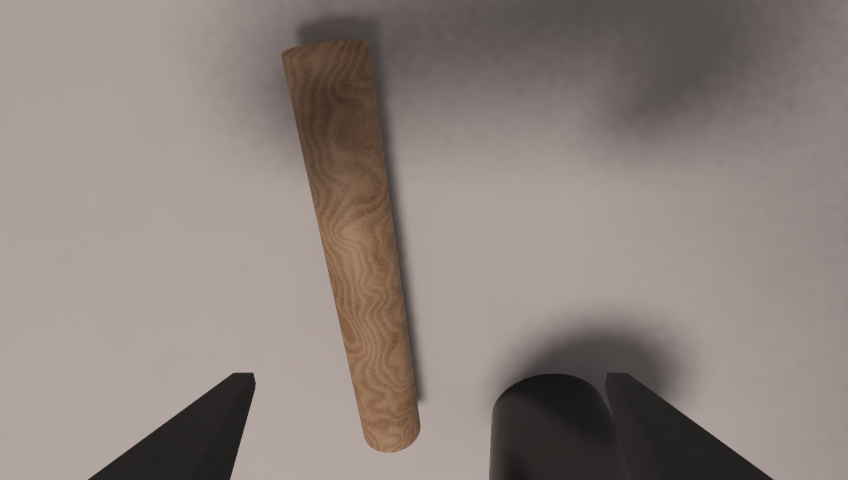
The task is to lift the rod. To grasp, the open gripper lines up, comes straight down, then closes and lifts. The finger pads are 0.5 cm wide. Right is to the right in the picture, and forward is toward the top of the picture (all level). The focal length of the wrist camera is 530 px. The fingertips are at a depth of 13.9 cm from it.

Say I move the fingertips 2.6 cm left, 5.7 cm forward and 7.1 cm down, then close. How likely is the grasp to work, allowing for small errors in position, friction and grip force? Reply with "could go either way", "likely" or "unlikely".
could go either way

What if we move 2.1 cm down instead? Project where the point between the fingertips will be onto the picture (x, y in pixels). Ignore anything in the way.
(429, 325)

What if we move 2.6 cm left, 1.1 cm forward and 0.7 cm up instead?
(320, 362)

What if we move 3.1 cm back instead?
(429, 455)

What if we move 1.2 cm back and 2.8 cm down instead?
(429, 341)
